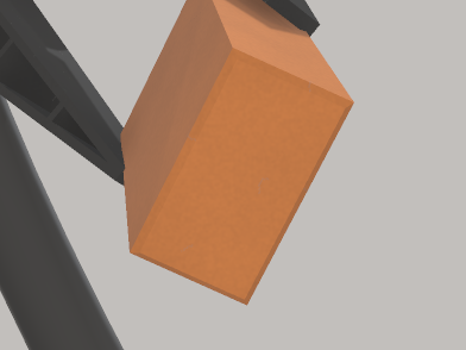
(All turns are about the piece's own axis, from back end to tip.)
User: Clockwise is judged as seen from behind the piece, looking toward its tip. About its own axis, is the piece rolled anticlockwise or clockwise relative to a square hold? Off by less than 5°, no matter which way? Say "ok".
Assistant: Clockwise
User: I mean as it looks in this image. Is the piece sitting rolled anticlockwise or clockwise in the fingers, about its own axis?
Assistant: Anticlockwise
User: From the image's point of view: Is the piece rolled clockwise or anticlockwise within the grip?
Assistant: Anticlockwise
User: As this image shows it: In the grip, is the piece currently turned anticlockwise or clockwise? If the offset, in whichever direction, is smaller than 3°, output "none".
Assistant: Anticlockwise
